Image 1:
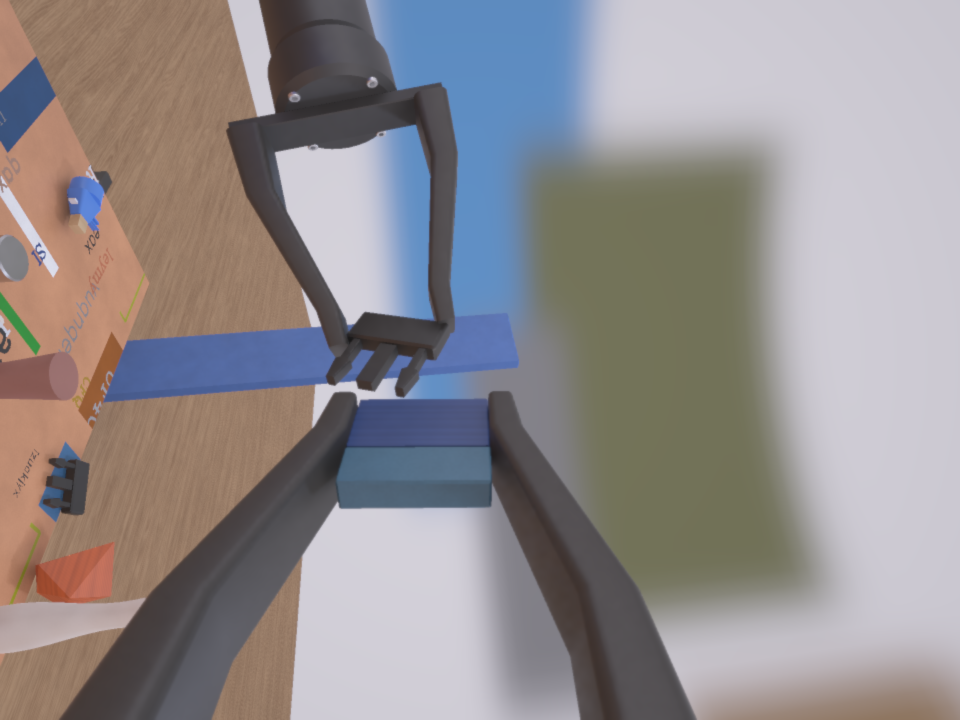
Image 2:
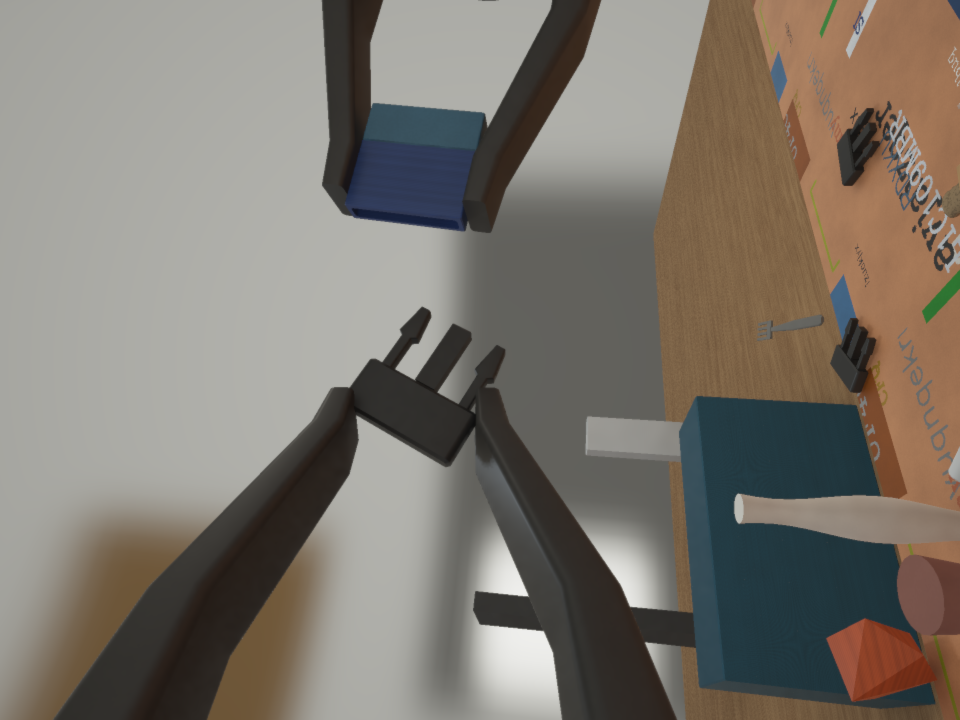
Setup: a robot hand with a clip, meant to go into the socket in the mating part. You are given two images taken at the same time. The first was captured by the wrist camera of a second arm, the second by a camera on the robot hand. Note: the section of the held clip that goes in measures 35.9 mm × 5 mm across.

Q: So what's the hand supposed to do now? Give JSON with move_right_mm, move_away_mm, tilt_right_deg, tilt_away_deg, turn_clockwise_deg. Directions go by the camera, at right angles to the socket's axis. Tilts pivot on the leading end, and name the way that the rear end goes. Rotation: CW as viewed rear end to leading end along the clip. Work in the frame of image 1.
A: {"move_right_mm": 21.9, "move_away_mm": -16.1, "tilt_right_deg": -15, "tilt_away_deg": 16, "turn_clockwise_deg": -2}
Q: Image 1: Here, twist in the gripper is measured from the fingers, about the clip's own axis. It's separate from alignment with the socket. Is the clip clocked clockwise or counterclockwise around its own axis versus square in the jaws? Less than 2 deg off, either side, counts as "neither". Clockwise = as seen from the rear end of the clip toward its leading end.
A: counterclockwise
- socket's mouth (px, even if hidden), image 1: [424, 410]
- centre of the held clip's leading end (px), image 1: [364, 386]
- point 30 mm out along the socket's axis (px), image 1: [429, 365]
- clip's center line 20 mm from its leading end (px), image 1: [386, 353]
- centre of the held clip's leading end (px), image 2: [463, 330]
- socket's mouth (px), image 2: [405, 218]
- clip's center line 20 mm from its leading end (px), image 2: [430, 379]
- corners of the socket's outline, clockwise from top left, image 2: [350, 207], [456, 220], [459, 229], [356, 216]
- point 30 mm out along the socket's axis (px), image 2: [384, 302]
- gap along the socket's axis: 32.4 mm
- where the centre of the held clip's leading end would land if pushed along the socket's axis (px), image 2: [482, 241]
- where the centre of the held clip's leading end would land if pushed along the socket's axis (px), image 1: [349, 437]
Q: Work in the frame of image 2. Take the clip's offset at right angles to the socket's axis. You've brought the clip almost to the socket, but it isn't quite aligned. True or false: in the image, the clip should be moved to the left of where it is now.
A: True
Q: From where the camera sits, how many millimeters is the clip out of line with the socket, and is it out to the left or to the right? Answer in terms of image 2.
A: 27.1 mm, to the right
